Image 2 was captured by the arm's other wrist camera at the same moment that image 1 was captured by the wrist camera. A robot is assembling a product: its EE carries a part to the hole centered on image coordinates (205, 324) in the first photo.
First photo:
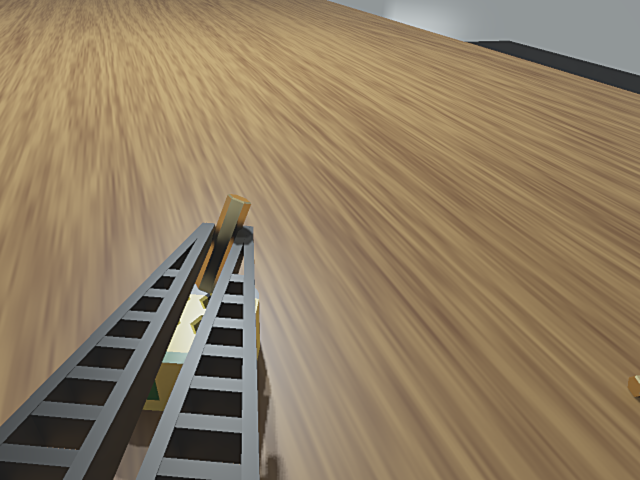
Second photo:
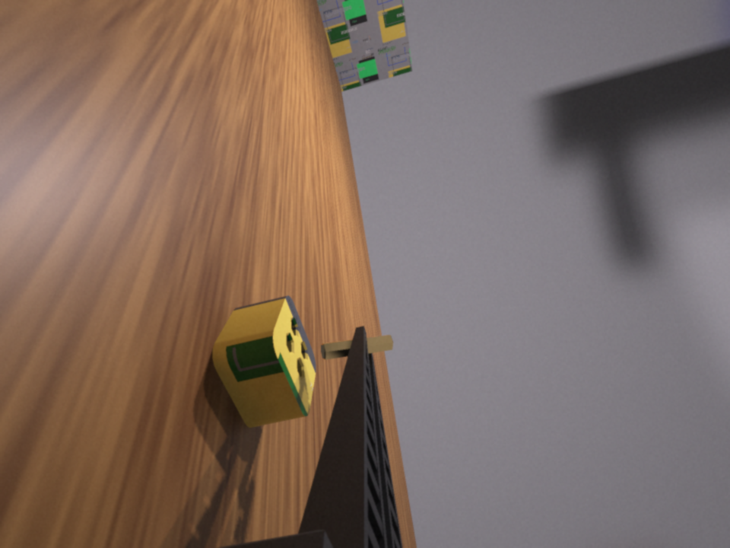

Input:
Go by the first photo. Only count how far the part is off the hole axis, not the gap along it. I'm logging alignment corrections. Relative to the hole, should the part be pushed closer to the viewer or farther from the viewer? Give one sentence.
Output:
It should be pushed closer to the viewer.
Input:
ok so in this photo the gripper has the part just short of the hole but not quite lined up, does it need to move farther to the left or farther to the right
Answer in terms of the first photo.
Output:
farther to the left
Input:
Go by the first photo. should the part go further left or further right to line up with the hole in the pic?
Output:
further left
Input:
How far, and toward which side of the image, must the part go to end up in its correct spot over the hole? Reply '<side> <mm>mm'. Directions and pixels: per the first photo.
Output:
left 1.5mm
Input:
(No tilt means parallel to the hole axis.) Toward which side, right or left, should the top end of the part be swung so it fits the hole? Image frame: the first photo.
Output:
left
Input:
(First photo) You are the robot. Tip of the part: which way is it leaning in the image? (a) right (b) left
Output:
b
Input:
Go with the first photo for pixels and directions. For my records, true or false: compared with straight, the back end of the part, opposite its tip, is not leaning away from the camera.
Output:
False
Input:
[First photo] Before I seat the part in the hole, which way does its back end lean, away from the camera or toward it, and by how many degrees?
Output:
Away from the camera, by 14 degrees.
